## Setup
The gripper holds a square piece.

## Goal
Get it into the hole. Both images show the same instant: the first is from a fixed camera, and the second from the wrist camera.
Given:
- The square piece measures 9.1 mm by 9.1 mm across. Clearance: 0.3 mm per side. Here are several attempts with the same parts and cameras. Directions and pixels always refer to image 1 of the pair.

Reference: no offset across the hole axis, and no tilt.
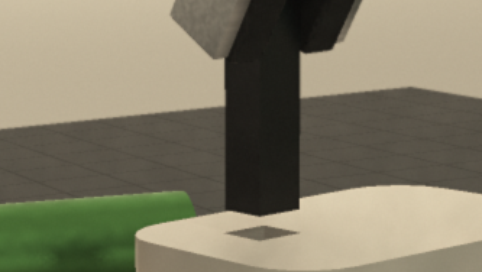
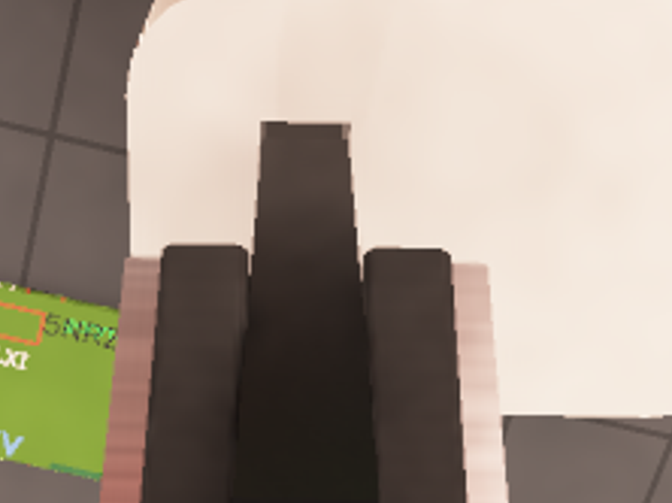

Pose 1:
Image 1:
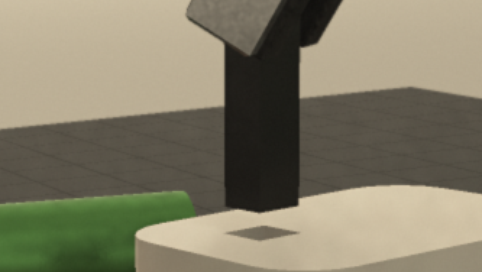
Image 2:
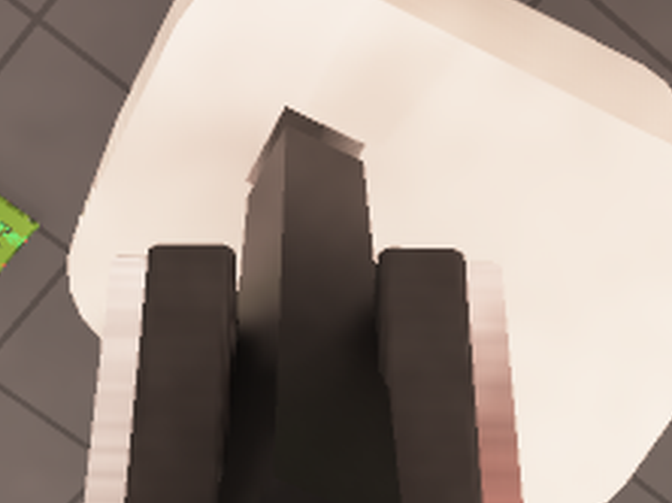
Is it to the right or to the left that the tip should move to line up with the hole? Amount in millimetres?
0 mm

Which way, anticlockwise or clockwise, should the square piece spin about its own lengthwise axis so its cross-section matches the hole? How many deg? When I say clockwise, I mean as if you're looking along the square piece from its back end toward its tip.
0.0°

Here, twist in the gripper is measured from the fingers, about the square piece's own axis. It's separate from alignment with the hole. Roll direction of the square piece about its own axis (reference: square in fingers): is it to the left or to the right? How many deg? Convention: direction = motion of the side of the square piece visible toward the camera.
25.9° left

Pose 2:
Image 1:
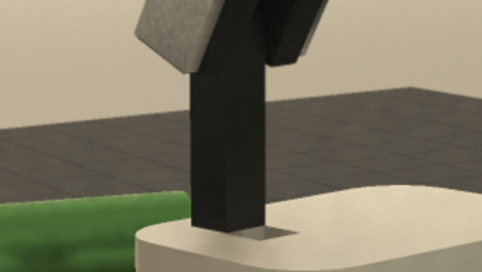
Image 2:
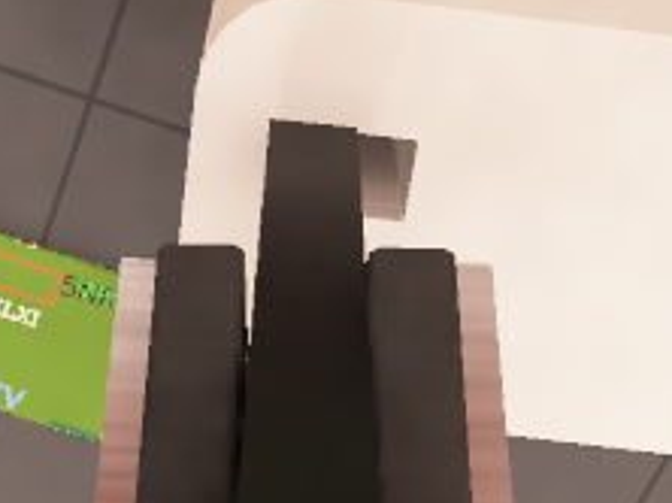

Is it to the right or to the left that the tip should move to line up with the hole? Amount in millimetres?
6 mm right

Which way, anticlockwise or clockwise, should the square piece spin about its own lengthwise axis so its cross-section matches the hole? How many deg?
1.4° clockwise

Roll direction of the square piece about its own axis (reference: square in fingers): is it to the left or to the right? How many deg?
5.1° left

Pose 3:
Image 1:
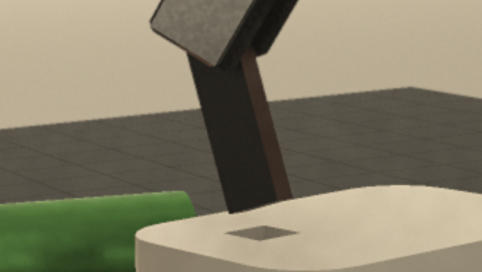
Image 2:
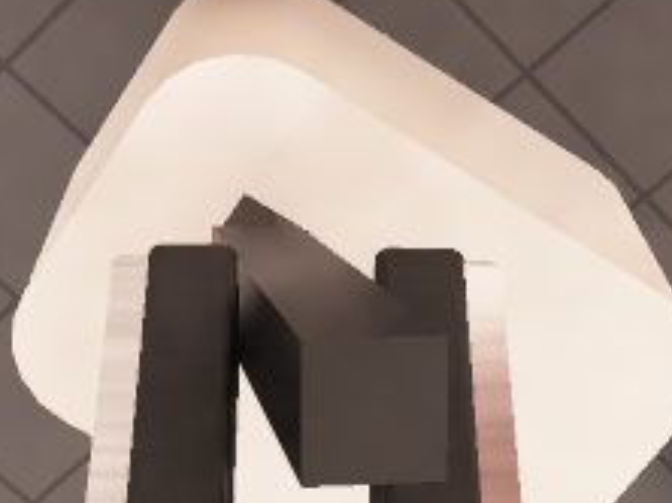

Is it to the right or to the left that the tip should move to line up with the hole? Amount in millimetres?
0 mm

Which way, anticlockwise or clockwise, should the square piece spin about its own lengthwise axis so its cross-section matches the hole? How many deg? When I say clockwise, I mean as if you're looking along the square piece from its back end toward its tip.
31.9° clockwise

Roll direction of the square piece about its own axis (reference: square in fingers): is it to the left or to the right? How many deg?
1.3° right

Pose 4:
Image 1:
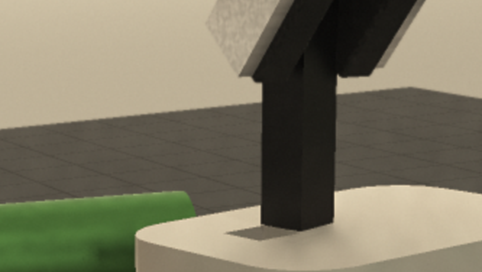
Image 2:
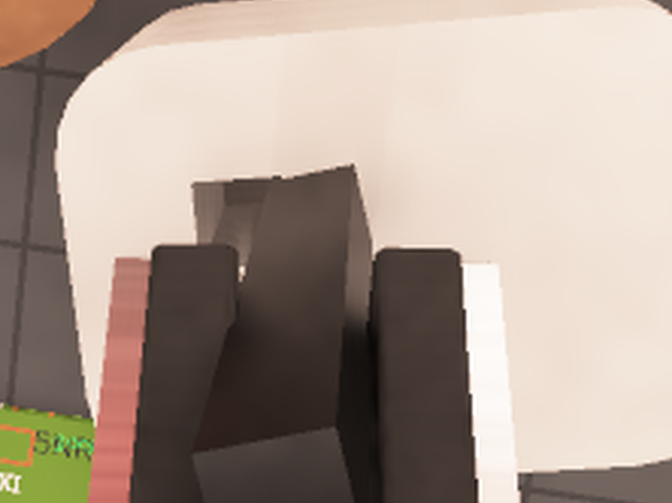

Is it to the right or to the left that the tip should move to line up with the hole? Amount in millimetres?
6 mm left

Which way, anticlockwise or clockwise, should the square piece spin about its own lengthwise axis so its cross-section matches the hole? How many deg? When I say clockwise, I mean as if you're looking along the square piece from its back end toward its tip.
8.0° clockwise

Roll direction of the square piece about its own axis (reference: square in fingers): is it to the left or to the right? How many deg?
14.3° right

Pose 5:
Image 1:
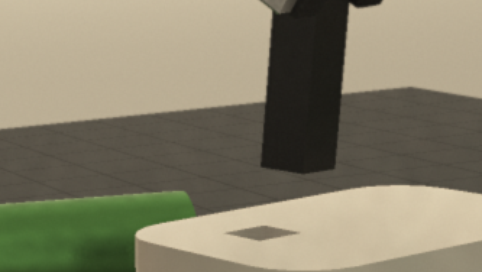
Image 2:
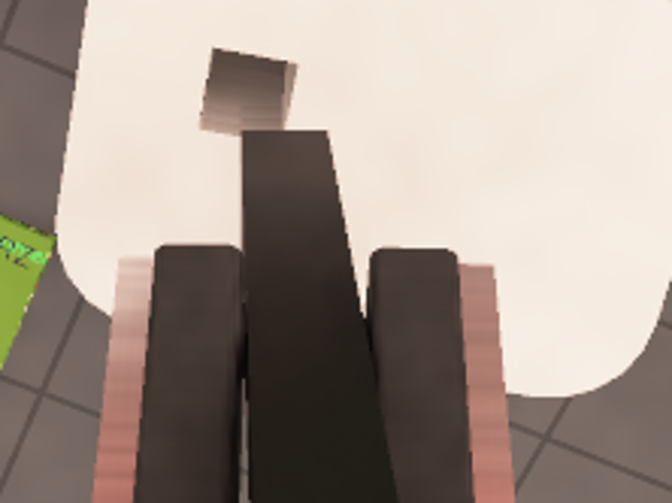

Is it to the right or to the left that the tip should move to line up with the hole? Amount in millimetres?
6 mm left

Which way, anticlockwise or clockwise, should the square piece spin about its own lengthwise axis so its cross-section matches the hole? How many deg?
10.1° clockwise

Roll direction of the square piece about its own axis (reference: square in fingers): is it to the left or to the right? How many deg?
0.1° left
